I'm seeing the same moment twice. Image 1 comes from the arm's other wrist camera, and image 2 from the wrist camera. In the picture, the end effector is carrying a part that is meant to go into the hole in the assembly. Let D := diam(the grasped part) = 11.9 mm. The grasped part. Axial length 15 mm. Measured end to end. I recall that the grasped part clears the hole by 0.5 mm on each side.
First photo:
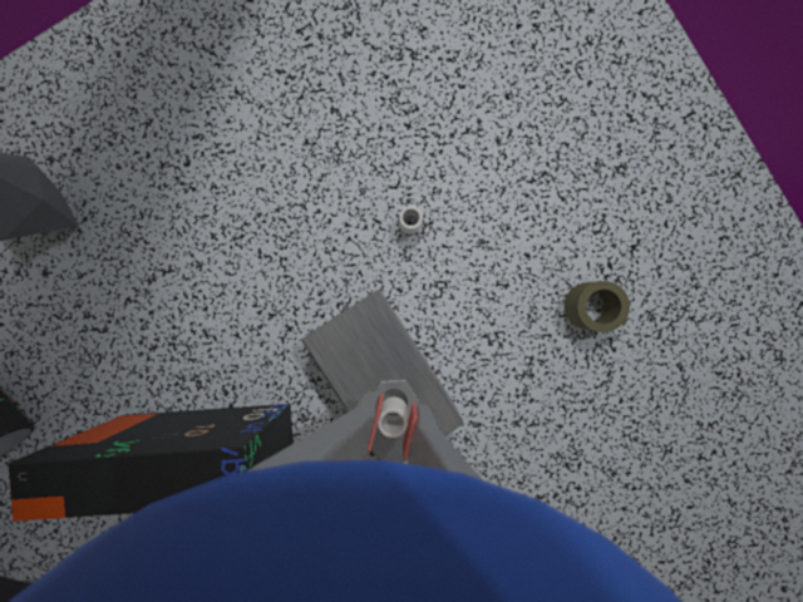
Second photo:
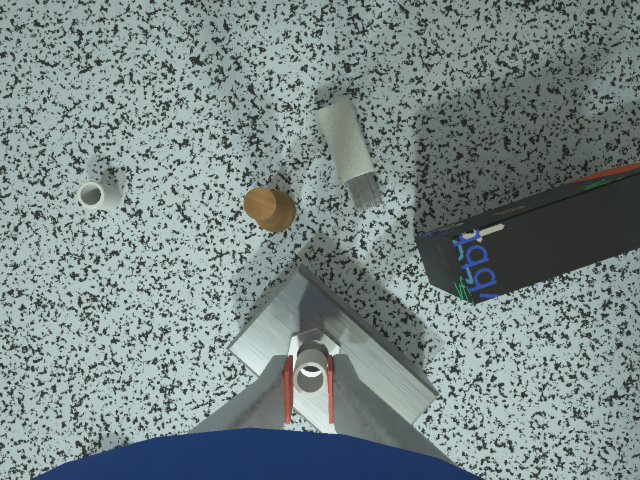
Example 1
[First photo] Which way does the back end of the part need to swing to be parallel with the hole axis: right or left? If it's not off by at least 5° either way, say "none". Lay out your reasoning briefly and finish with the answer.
Leading end at (393, 410)
10 mm back along its center line: (393, 418)
If it were straight, that would be at (393, 418)
The difference has a component of 0.0 px right
At about 2.46 px/mm, that's 0.0 / 2.46 = 0.0 mm
Its back end leans asin(0.0 / 10) = 0° that way
Answer: none
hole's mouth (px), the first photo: (394, 402)
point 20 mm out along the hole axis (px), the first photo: (392, 416)
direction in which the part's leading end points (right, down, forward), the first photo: [0.01, -0.01, 1.00]
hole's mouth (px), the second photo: (312, 356)
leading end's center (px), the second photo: (311, 365)
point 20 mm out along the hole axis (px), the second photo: (311, 372)
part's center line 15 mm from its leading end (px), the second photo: (310, 378)
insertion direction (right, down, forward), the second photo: [0.01, -0.01, 1.00]
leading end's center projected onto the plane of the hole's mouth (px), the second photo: (312, 355)
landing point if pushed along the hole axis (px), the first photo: (394, 402)
